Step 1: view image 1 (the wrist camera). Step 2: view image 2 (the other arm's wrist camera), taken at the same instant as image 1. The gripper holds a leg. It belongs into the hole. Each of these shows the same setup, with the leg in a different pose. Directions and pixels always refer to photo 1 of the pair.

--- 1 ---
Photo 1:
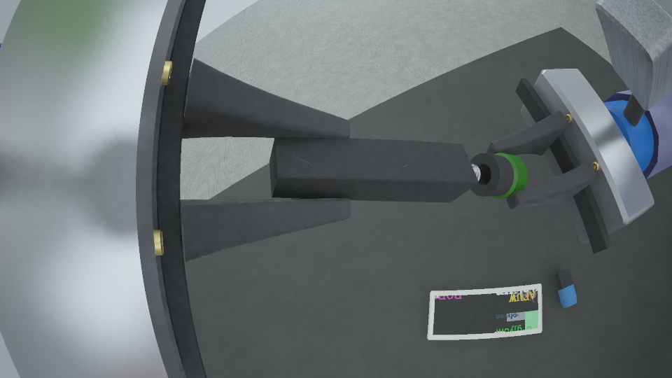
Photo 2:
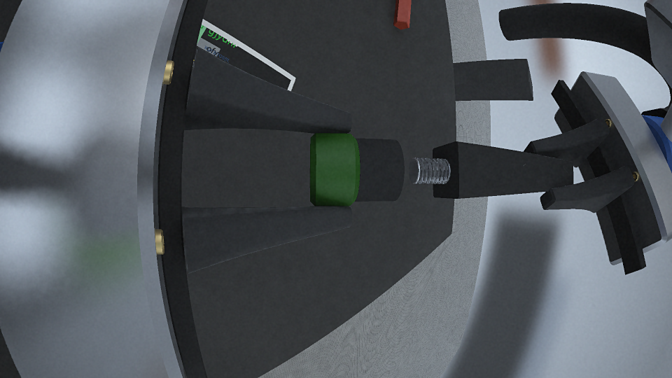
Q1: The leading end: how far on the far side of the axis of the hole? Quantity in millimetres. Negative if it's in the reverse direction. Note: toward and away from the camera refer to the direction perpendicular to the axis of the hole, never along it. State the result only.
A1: 0.0

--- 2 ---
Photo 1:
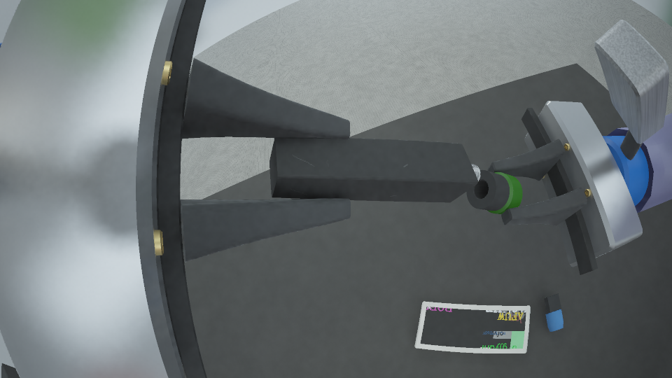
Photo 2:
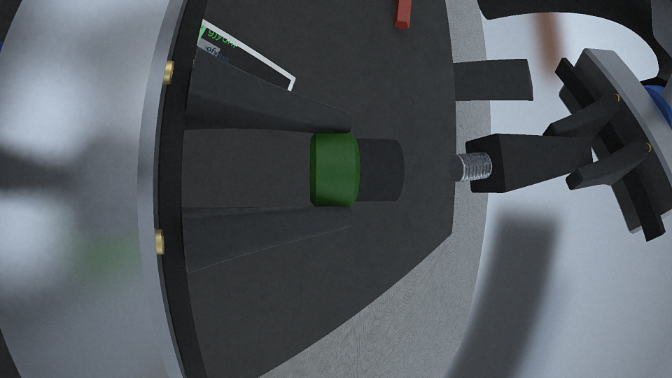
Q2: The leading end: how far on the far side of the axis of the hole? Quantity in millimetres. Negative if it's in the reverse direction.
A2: -8.8

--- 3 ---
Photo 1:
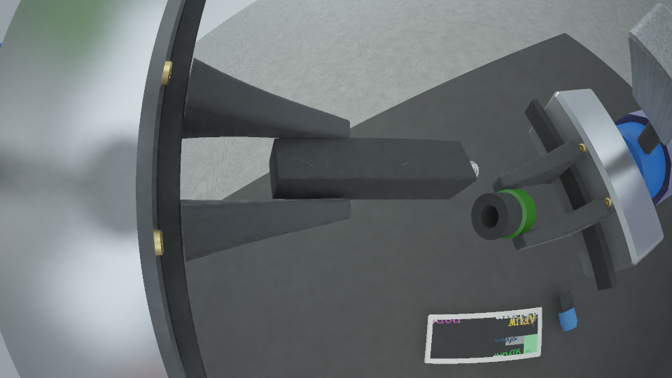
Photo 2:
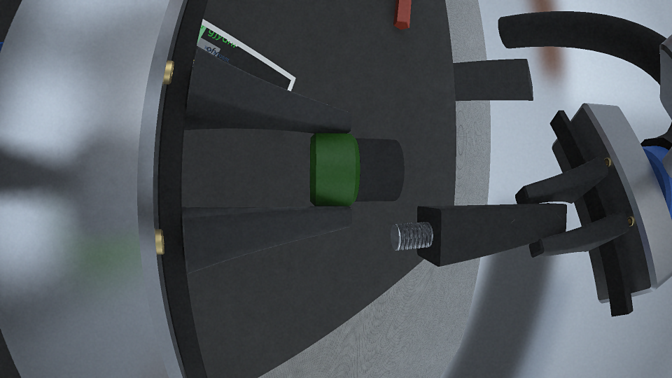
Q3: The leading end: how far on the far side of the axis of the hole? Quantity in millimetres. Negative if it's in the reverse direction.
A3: 9.8
